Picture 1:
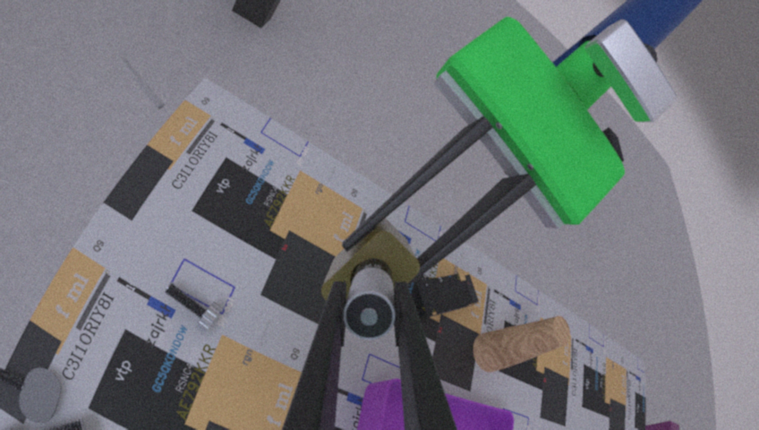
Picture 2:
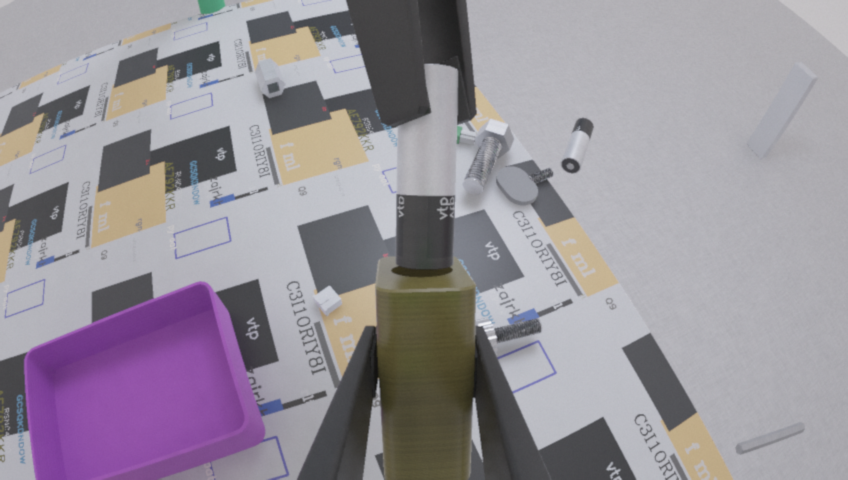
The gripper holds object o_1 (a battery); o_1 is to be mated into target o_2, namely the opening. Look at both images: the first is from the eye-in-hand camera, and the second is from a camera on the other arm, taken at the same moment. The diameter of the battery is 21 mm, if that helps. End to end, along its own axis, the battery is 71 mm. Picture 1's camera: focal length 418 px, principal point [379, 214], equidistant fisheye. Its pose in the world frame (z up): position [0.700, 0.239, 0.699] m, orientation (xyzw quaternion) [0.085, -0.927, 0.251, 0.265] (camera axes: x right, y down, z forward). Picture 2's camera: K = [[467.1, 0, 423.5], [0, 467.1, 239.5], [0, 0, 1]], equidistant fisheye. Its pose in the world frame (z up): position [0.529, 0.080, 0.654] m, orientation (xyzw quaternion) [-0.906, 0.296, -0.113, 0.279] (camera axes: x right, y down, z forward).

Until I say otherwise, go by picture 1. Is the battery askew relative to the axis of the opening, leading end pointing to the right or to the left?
right
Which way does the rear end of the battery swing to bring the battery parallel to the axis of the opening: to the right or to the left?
right
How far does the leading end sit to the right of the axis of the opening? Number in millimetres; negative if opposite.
2
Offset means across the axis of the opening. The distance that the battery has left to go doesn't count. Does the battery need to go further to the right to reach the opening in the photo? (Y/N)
N
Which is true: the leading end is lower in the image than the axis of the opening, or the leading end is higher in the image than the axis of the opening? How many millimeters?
3 mm higher
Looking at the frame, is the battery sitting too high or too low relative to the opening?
Too high
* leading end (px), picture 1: [373, 276]
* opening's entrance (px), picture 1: [370, 279]
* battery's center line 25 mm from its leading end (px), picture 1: [372, 287]
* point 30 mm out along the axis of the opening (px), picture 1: [370, 294]
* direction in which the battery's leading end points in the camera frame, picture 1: [0.01, -0.09, 1.00]
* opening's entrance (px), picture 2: [422, 269]
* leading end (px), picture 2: [424, 264]
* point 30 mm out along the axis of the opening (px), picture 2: [421, 188]
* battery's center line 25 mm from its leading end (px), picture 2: [425, 195]
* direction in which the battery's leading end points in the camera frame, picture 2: [-0.02, 0.99, 0.15]
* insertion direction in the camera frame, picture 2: [0.01, 0.99, 0.16]
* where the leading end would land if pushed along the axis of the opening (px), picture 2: [424, 271]
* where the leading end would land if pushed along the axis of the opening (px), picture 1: [373, 275]
